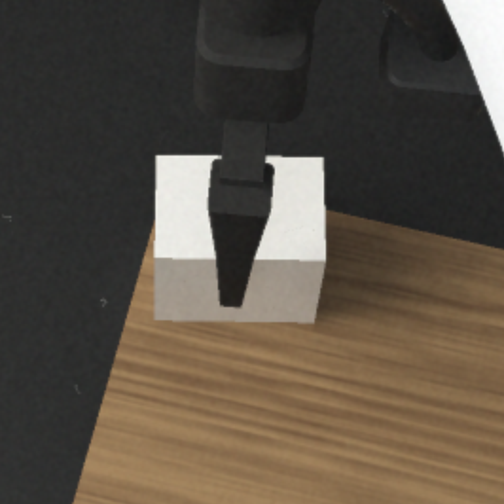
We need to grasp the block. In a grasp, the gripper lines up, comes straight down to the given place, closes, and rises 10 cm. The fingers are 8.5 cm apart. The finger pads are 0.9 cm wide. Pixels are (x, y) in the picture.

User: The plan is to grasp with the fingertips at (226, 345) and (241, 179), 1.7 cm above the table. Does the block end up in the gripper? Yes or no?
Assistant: Yes
